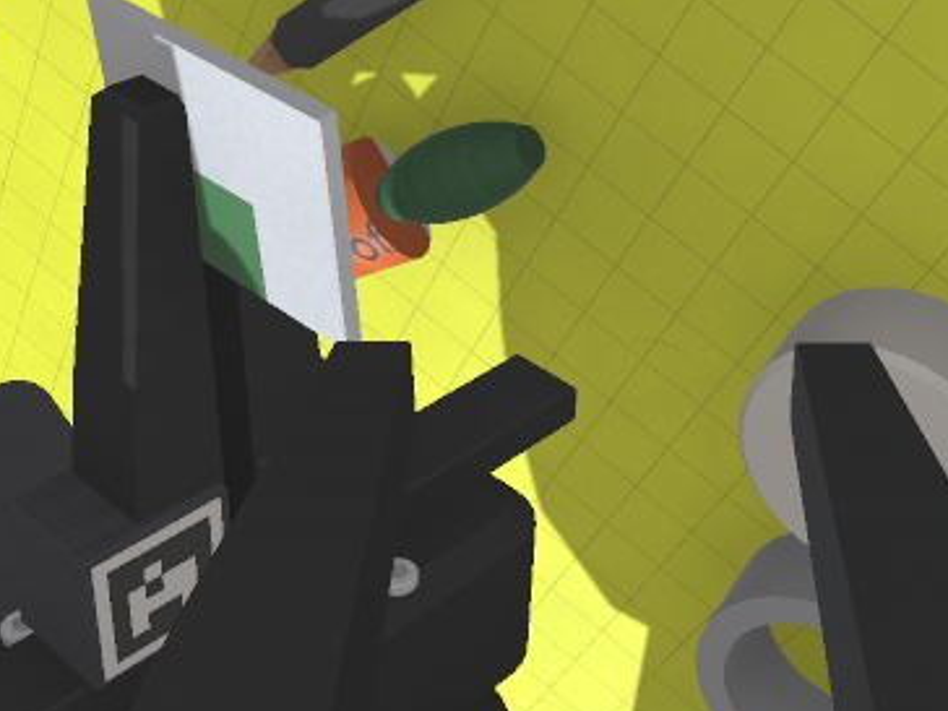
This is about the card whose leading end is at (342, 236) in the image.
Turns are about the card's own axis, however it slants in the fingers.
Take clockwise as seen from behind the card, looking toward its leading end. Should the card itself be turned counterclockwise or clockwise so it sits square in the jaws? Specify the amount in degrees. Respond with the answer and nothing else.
6 degrees counterclockwise
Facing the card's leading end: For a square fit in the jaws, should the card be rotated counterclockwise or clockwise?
Clockwise
